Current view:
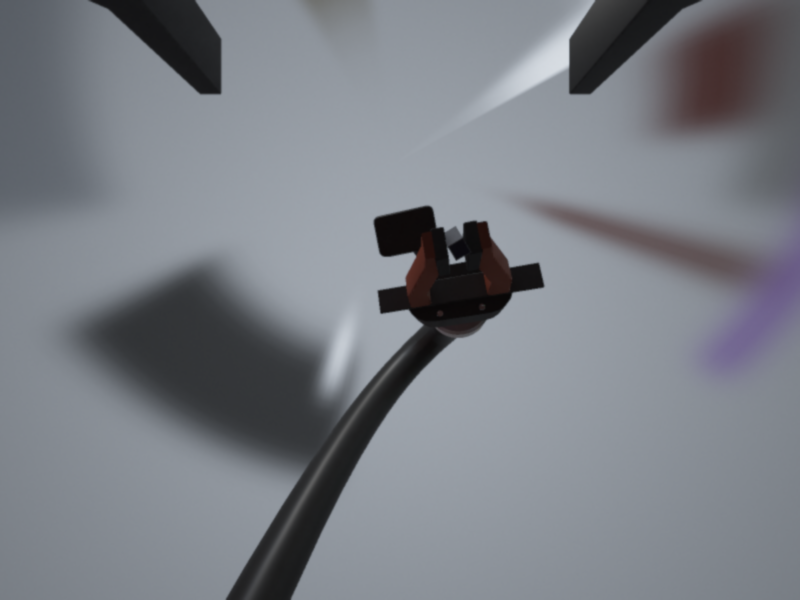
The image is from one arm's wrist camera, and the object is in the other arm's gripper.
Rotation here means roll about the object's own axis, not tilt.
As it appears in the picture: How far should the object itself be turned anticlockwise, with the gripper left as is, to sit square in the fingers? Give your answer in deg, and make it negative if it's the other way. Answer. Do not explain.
-21.0
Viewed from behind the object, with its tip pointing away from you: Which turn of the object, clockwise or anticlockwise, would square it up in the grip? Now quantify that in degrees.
anticlockwise, 21.0°
